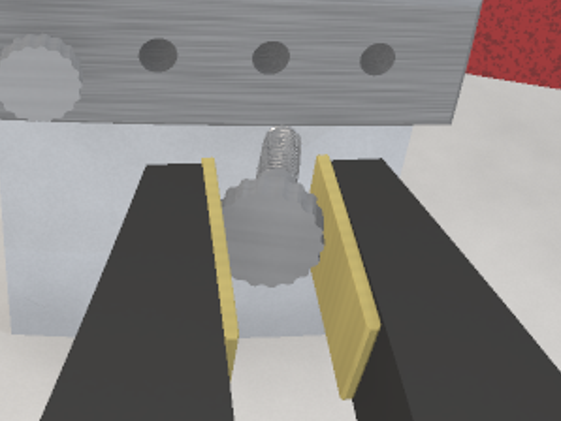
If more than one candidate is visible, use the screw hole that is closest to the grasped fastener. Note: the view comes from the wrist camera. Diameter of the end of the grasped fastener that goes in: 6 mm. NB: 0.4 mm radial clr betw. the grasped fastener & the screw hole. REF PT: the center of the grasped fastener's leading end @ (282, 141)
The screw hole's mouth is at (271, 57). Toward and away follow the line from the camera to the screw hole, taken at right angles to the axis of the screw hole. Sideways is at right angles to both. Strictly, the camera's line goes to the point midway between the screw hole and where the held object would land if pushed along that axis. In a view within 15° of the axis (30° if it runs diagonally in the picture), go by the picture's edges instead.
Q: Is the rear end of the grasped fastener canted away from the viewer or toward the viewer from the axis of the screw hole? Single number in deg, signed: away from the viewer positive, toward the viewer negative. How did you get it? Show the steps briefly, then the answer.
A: Leading end at (282, 141)
20 mm back along its center line: (270, 214)
If it were straight, that would be at (308, 227)
The difference has a component of 20.7 px toward the viewer
At about 5.55 px/mm, that's 20.7 / 5.55 = 3.7 mm
Its rear end leans asin(3.7 / 20) = 11° that way, so its leading end points away from the viewer
So: -11
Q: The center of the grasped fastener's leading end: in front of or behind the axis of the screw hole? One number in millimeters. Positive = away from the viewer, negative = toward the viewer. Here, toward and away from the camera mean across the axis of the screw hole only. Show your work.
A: Leading end at (282, 141), screw hole at (271, 57)
Gap along the axis ≈ 22.5 mm
Pushed straight in, it lands at (260, 68)
Its miss has a component of 6.4 px away from the viewer
Scale that way ≈ 4.86 px/mm
Offset = 6.4 / 4.86 = 1.3 mm
So: 1.3
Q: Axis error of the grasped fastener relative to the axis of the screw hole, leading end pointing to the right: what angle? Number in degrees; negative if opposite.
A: 12
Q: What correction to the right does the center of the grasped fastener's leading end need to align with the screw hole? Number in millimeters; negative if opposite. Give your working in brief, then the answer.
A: Leading end at (282, 141), screw hole at (271, 57)
Gap along the axis ≈ 22.5 mm
Pushed straight in, it lands at (260, 68)
Its miss has a component of 13.6 px to the left
Scale that way ≈ 5.68 px/mm
Offset = 13.6 / 5.68 = 2.4 mm
So: 2.4
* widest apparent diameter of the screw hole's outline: 38 px
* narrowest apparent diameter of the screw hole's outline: 33 px
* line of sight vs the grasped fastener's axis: 29 degrees
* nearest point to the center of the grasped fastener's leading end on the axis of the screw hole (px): (295, 130)
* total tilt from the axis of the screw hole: 16 degrees
